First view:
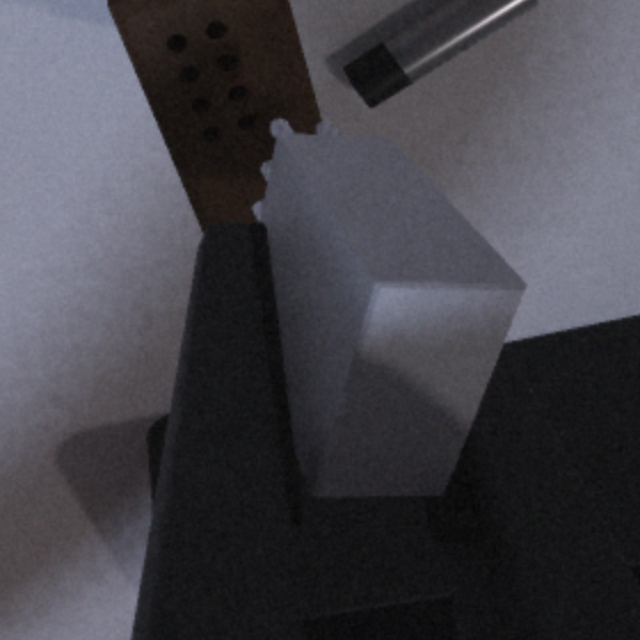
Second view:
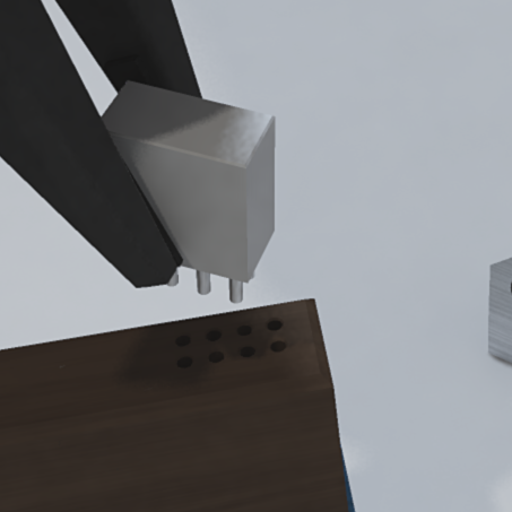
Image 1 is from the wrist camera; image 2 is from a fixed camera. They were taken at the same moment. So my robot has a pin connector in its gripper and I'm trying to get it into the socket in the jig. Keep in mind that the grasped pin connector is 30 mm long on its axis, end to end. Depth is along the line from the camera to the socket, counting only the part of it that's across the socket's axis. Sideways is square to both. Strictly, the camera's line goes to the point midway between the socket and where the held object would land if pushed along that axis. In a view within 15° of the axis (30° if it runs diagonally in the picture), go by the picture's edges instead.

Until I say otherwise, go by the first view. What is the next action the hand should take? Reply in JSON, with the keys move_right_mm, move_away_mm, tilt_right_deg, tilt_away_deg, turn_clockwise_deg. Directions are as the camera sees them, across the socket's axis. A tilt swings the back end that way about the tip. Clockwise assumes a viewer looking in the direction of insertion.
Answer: {"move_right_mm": -4.5, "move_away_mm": -3.1, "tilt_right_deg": -6, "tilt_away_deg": 6, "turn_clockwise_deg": -27}
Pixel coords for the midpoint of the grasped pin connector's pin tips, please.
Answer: x=288, y=189
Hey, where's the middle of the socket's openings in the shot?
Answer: x=214, y=85
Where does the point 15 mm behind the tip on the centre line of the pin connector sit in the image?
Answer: x=339, y=275
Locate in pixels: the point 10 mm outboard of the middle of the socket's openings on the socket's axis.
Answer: x=226, y=129
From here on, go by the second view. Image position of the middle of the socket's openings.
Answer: x=230, y=342
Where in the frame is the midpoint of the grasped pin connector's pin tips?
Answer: x=194, y=274
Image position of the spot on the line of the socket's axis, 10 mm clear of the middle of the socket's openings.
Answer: x=221, y=297
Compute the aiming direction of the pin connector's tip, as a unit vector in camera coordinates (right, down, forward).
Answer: [-0.09, 0.68, 0.72]
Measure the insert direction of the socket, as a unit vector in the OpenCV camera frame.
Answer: [0.03, 0.75, 0.66]
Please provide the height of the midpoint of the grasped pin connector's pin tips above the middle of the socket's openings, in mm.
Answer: 20
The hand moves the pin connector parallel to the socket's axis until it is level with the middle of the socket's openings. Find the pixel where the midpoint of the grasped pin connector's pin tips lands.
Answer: x=213, y=364
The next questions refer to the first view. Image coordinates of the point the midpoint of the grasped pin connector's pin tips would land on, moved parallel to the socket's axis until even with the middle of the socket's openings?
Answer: x=253, y=93
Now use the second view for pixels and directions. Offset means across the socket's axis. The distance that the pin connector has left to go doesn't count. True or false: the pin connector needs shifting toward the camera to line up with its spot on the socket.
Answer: False
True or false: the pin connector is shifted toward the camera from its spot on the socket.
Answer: True
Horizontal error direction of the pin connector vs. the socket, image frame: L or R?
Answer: L
